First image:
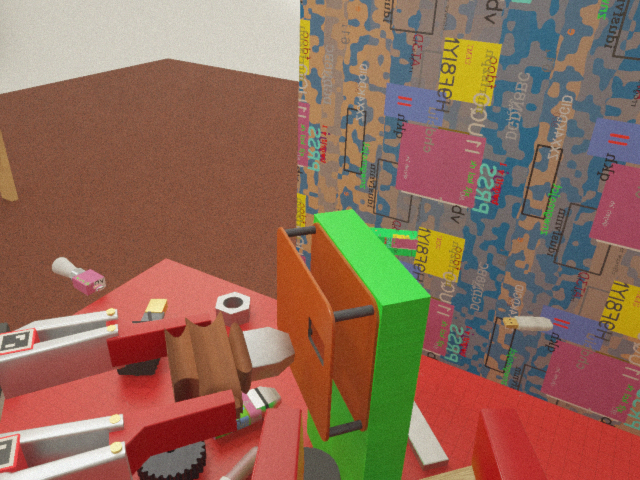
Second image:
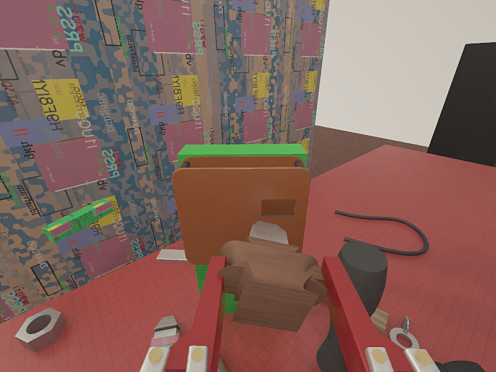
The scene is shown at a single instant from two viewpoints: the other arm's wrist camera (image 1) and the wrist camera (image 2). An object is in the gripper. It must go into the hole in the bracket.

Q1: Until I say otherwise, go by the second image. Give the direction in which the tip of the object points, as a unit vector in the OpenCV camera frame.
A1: [0.01, -0.46, 0.89]

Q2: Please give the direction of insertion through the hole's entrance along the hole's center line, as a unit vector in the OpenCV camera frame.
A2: [0.01, -0.46, 0.89]

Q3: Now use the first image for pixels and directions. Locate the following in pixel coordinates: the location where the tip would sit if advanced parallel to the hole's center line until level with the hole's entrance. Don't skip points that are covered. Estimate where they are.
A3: [309, 343]

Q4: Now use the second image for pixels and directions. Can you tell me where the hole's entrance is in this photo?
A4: [278, 207]

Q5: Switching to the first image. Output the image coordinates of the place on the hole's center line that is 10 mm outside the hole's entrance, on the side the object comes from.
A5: [297, 344]

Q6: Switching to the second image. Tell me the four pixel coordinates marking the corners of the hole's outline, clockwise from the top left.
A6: [261, 199], [295, 199], [294, 216], [261, 216]

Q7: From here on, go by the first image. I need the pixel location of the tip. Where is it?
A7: [291, 347]

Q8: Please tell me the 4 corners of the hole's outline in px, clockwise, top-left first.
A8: [308, 315], [324, 344], [323, 367], [307, 337]

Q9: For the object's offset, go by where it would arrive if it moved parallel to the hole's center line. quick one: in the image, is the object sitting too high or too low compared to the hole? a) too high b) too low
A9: b

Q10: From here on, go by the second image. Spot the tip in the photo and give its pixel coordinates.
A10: [266, 226]

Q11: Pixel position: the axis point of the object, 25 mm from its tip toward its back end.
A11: [268, 252]

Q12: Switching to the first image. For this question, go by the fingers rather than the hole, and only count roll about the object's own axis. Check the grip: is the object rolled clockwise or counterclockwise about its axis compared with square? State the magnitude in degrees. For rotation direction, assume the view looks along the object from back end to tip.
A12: 15° clockwise

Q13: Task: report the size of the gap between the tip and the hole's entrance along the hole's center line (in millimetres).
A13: 10.4

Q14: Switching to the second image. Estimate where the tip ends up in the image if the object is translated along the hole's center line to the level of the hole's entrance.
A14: [265, 218]

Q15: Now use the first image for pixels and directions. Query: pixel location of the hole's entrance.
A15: [315, 340]

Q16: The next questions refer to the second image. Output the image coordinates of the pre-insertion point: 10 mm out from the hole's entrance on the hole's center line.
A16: [279, 215]

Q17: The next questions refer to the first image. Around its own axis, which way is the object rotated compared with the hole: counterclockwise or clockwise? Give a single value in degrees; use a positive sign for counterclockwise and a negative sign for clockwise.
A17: -15

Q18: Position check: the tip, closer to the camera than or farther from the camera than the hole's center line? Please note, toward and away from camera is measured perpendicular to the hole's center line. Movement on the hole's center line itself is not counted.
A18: Farther

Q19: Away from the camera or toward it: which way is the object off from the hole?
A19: away

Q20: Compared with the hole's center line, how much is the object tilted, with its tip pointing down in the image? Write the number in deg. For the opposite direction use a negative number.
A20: 0
